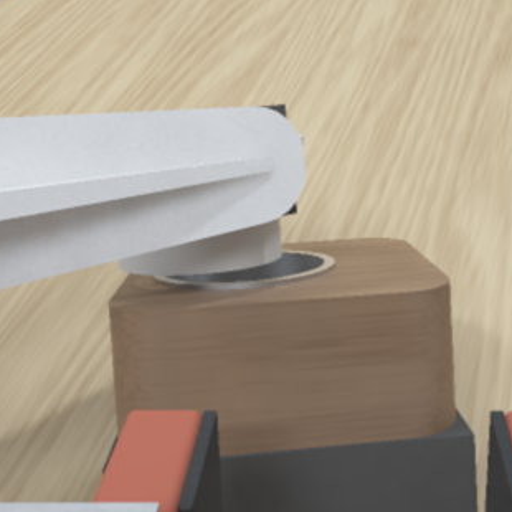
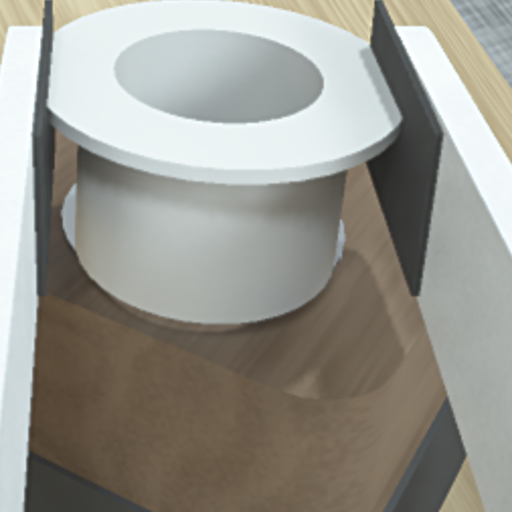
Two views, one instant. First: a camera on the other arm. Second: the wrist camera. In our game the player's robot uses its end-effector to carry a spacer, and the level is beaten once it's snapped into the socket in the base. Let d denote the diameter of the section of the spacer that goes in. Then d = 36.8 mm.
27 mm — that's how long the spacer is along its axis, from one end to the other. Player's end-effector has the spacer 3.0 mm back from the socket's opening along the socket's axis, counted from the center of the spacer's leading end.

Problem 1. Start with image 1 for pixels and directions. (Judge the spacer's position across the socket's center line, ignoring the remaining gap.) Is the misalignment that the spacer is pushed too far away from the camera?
No
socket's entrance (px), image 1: (244, 265)
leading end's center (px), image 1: (201, 259)
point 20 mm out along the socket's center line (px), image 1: (239, 181)
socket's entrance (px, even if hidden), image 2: (202, 218)
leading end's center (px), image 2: (203, 242)
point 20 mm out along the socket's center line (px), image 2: (212, 101)
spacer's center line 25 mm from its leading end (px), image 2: (217, 86)
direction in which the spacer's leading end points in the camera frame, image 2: [-0.04, 0.91, 0.42]
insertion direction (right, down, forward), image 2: [-0.04, 0.90, 0.42]
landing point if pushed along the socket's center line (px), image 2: (202, 259)
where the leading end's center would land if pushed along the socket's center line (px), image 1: (202, 272)
